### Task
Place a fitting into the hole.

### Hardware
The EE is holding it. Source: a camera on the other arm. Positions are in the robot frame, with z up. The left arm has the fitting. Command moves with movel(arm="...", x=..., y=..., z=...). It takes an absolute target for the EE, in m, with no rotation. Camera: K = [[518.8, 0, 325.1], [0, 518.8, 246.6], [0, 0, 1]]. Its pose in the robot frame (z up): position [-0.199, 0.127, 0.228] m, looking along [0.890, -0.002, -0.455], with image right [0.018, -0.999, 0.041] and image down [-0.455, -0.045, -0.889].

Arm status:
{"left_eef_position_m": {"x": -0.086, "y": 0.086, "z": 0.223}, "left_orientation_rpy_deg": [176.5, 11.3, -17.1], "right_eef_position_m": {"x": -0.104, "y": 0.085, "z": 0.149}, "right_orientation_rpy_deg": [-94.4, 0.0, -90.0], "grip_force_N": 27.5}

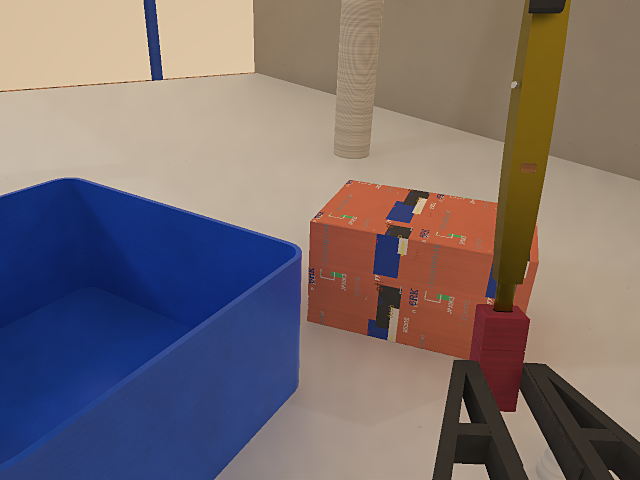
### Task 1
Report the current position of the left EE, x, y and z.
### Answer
{"x": -0.086, "y": 0.086, "z": 0.223}
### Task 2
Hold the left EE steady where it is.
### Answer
movel(arm="left", x=-0.086, y=0.086, z=0.223)
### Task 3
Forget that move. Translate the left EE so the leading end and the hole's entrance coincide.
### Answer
movel(arm="left", x=-0.086, y=0.086, z=0.223)
